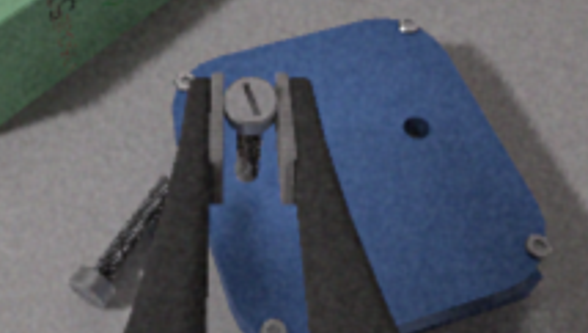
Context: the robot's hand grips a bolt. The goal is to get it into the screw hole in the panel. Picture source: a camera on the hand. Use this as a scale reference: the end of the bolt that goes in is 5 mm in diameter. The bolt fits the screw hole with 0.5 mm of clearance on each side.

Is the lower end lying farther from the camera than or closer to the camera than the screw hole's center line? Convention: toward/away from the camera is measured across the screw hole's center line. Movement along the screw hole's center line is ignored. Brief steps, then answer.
Lower end at (247, 172), screw hole at (416, 127)
Gap along the axis ≈ 7.1 mm
Pushed straight in, it lands at (246, 189)
Its miss has a component of 97.5 px closer to the camera
Scale that way ≈ 4.01 px/mm
Offset = 97.5 / 4.01 = 24.3 mm
Answer: closer

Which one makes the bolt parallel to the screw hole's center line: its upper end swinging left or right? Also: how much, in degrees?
left, 1°

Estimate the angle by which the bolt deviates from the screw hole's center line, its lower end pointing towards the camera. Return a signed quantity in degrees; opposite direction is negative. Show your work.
If it were straight, the bolt would be seen about 29° from end-on
It's seen about 23° from end-on
Its upper end leans 29 - 23 = 6° closer to the camera, so its lower end points farther from the camera
Answer: -6

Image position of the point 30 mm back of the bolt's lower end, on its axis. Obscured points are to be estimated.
(251, 104)

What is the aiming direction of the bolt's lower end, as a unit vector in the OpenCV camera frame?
[0.00, 0.54, 0.84]

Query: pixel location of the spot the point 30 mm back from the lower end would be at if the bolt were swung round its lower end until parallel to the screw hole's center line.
(251, 88)

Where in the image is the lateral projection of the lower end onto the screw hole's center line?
(422, 110)
